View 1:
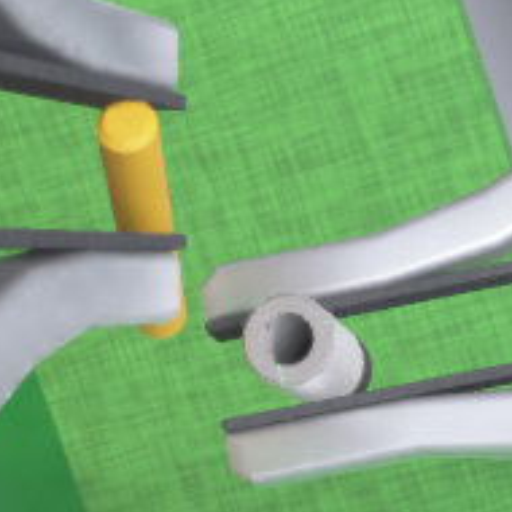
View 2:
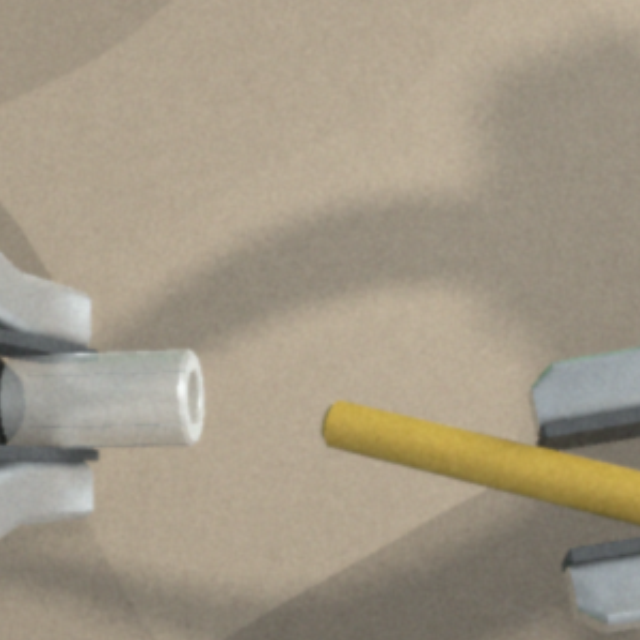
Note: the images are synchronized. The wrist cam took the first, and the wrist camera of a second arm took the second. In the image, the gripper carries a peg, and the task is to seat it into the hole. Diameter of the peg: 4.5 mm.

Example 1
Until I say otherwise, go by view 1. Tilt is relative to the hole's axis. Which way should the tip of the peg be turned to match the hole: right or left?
Right
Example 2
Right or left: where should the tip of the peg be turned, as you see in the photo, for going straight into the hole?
right
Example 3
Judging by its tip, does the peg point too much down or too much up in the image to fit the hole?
down
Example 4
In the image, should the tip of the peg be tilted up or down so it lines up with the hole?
up
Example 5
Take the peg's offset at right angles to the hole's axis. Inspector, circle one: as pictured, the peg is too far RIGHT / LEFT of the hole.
Left
